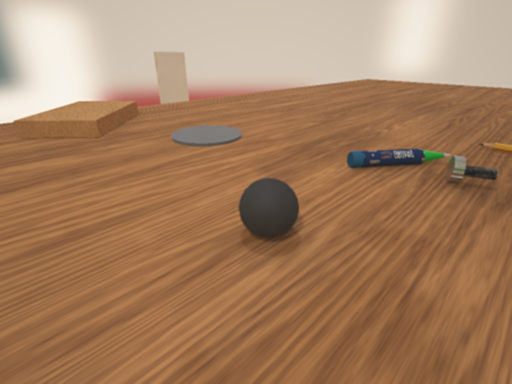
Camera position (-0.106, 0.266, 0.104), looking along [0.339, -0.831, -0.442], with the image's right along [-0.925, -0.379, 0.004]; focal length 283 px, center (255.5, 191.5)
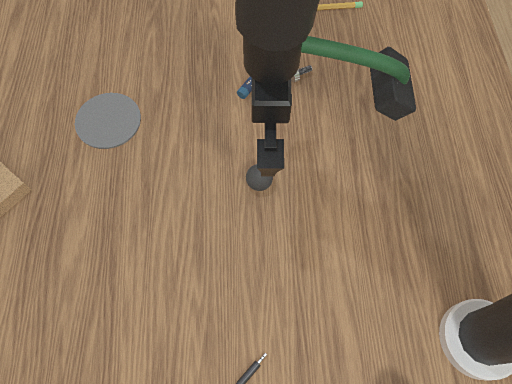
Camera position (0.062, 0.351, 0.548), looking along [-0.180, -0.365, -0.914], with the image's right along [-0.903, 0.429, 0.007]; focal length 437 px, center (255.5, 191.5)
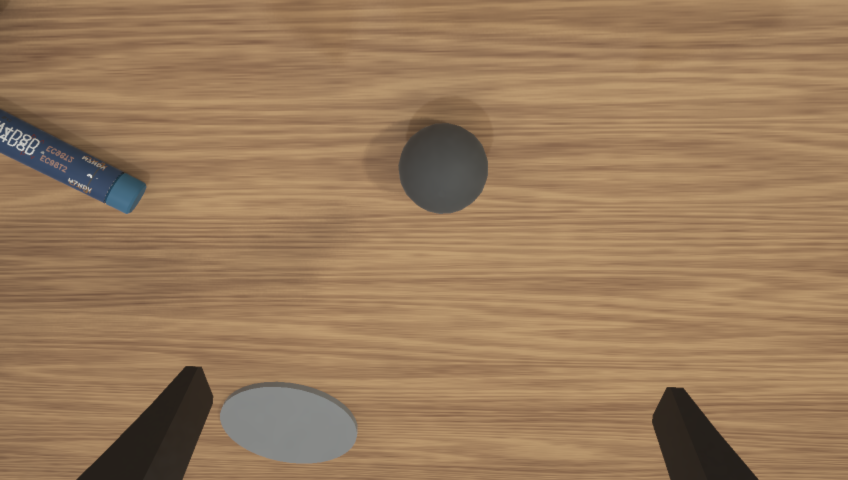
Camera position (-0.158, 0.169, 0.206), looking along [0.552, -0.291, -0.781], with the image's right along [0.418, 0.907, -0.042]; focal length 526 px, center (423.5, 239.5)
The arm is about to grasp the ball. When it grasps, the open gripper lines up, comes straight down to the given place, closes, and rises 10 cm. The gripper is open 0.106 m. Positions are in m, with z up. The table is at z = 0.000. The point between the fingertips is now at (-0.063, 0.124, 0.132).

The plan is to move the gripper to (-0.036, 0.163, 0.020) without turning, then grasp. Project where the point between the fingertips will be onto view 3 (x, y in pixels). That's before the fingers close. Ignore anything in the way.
(553, 176)

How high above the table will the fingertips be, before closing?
0.020 m

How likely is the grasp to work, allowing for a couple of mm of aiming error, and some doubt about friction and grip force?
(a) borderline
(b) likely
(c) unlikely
c
